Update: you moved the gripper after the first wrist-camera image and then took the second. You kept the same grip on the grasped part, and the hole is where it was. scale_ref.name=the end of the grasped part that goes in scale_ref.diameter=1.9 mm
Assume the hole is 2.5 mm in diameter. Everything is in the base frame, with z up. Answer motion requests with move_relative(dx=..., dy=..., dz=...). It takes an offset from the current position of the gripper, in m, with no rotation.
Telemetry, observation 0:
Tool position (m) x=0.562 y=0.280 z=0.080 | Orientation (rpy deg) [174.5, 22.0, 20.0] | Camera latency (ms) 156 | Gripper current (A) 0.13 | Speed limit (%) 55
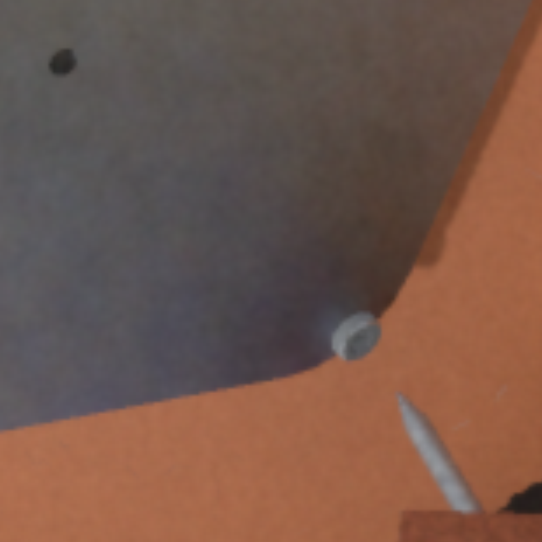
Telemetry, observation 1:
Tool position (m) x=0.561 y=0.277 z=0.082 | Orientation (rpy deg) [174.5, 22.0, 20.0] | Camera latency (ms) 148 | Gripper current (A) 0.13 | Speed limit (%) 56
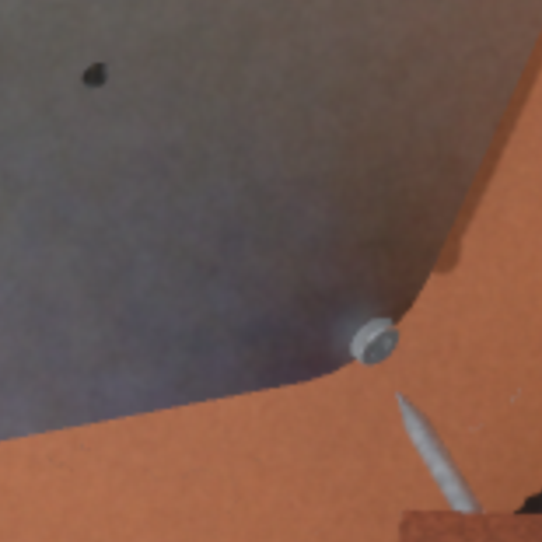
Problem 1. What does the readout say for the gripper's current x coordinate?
0.561
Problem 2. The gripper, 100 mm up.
move_relative(dx=0.000, dy=0.000, dz=0.100)
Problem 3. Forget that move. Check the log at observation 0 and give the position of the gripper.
x=0.562 y=0.280 z=0.080
